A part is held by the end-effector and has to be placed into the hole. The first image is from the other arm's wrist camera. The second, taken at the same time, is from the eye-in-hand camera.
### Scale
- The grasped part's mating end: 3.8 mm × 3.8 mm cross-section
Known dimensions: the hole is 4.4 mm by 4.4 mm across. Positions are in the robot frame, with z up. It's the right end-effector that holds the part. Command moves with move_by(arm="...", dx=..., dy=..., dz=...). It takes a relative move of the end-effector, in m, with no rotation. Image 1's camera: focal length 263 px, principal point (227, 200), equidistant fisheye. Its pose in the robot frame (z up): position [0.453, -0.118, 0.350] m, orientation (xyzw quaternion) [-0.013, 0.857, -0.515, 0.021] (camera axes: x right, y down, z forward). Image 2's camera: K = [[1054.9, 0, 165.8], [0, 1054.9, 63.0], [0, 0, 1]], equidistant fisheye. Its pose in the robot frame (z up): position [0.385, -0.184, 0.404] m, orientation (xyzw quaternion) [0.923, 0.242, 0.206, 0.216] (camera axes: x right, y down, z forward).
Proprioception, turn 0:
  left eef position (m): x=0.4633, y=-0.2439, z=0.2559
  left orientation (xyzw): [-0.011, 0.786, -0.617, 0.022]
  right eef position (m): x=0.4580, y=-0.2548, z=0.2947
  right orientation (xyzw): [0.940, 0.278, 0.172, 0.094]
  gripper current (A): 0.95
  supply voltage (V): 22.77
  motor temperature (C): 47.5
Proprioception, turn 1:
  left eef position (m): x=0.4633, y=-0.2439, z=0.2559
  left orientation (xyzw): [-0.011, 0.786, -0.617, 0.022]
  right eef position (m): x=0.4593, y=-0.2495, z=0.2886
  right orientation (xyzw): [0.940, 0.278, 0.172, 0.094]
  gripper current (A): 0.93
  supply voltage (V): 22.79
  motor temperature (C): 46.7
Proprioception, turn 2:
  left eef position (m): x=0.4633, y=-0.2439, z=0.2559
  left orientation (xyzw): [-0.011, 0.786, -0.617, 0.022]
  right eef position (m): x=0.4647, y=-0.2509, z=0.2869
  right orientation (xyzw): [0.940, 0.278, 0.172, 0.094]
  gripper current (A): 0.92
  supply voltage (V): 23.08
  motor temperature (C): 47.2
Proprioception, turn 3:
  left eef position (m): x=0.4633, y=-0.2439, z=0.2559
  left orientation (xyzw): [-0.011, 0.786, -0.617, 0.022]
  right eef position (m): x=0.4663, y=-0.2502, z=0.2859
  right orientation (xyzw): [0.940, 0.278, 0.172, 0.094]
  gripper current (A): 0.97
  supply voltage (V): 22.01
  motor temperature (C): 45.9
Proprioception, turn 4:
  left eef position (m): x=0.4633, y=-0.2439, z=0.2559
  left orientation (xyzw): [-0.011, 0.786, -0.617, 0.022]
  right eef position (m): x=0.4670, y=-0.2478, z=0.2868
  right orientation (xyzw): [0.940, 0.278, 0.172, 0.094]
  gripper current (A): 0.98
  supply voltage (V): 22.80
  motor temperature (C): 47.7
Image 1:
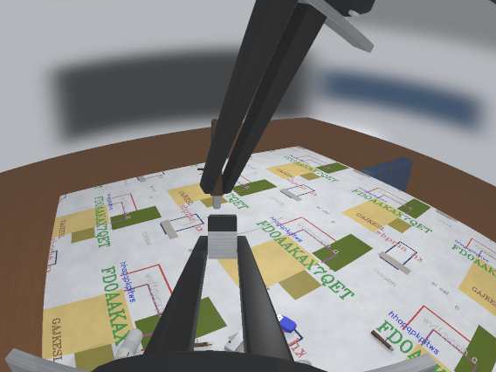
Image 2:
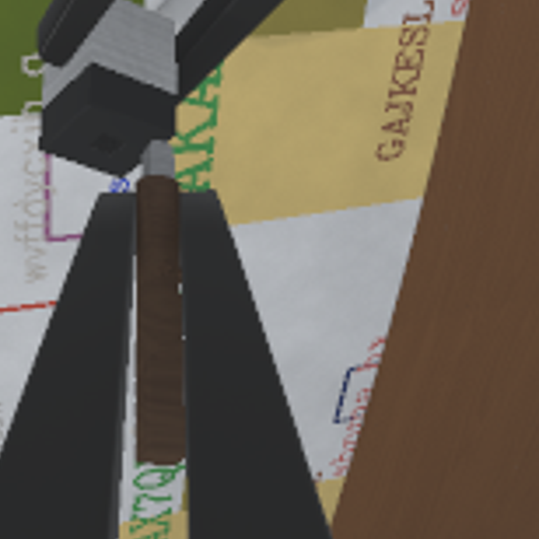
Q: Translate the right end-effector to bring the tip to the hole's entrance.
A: move_by(arm="right", dx=-0.0025, dy=-0.0071, dz=-0.0083)
